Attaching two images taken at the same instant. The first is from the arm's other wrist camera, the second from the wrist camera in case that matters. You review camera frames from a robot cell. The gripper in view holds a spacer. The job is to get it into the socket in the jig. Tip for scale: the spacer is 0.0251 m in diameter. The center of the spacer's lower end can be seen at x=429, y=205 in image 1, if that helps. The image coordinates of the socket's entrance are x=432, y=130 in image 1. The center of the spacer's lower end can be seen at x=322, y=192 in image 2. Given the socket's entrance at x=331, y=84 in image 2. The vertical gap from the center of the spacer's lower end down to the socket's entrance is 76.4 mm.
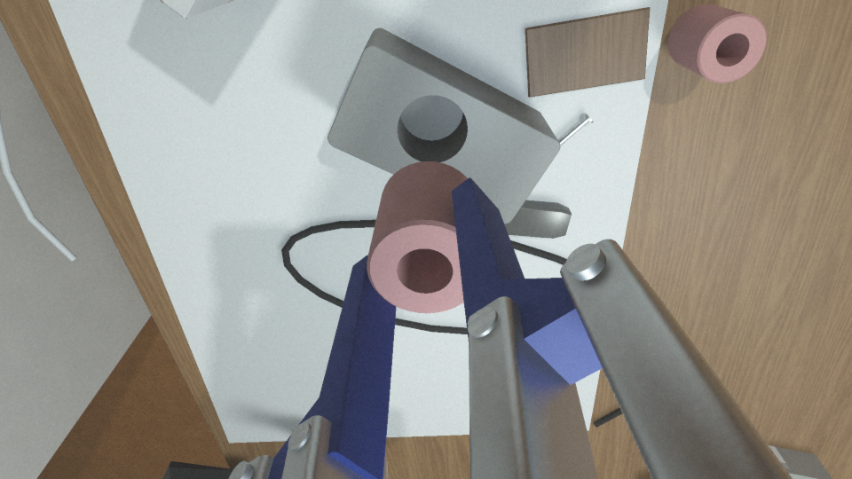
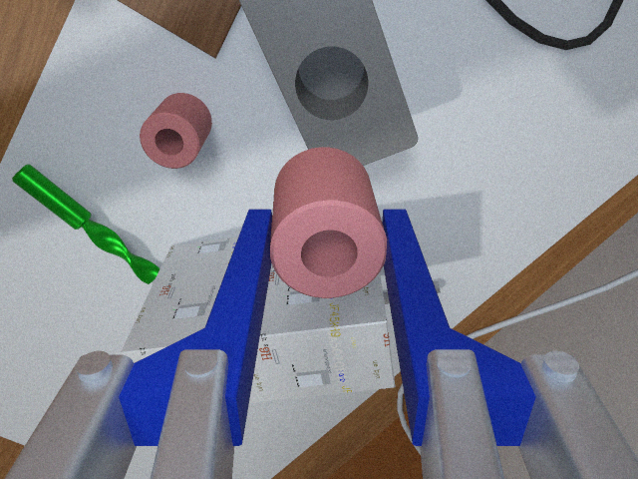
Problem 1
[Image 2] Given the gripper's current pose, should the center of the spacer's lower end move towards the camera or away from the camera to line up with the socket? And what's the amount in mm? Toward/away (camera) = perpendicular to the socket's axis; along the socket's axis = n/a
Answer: towards, 6.4 mm

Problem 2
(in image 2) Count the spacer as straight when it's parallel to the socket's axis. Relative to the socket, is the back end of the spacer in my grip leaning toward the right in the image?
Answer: Yes

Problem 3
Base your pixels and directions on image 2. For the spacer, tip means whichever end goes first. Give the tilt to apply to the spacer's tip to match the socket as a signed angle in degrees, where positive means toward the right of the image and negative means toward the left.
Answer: +3°

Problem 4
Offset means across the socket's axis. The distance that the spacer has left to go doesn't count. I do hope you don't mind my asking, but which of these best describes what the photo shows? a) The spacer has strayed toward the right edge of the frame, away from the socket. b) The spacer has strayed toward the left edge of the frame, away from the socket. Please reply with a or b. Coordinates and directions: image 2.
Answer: b

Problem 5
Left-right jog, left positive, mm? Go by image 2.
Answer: -2.8 mm

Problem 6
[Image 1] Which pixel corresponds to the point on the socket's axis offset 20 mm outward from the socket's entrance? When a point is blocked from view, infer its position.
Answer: x=433, y=149

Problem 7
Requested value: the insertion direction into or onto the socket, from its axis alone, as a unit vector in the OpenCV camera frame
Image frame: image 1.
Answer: [0.00, -0.53, 0.85]

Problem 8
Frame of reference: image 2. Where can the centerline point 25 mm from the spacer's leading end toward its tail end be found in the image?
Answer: x=328, y=245

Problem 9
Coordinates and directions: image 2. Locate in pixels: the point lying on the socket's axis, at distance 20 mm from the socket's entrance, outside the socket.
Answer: x=332, y=100

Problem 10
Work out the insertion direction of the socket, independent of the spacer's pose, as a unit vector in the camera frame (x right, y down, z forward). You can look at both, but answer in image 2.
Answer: [0.00, -0.54, 0.84]

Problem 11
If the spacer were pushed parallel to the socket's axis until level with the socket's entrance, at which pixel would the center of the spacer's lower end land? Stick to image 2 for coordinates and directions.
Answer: x=324, y=101

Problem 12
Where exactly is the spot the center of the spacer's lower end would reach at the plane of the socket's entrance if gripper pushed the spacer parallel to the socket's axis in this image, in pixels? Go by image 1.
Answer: x=427, y=113
